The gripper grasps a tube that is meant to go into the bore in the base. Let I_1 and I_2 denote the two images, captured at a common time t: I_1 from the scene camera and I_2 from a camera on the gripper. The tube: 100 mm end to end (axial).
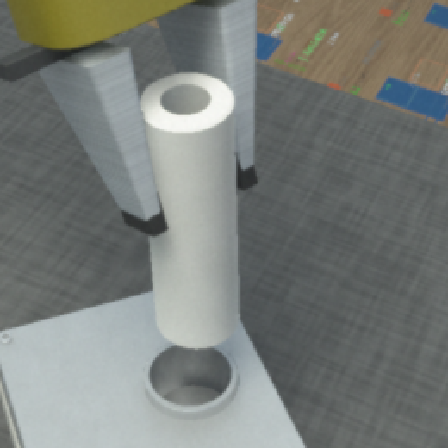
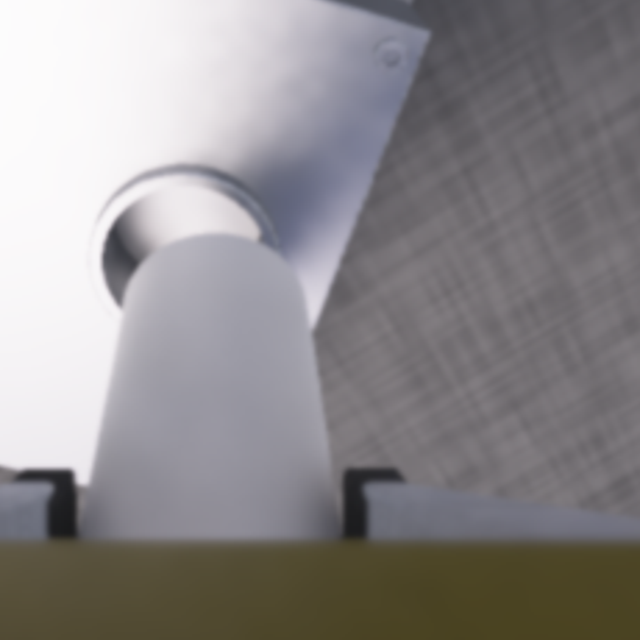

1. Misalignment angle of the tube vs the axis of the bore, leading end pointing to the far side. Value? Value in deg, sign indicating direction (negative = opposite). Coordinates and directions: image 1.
0

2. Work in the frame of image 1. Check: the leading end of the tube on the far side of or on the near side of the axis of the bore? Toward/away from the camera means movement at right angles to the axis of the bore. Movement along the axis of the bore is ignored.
far side

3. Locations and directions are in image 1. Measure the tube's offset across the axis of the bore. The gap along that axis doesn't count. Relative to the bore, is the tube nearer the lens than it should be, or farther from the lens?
Farther

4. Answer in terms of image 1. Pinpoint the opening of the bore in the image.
(190, 373)

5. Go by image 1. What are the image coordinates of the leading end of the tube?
(197, 317)

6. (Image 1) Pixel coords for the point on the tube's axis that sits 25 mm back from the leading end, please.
(194, 269)

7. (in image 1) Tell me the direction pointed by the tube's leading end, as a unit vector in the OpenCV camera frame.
[0.10, 0.74, 0.66]

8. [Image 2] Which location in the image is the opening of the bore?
(184, 265)

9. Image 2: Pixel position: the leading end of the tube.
(215, 318)

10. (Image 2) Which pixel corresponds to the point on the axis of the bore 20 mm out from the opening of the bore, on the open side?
(179, 315)

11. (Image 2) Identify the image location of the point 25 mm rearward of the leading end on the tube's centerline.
(213, 400)

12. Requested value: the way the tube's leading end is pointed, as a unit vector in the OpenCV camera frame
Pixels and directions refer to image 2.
[0.00, -0.49, 0.87]

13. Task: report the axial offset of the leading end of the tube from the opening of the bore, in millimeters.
25

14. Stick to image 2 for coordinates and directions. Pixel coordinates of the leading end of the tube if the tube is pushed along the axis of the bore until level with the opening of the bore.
(216, 254)

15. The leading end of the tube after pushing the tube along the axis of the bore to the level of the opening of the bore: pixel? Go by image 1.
(199, 362)
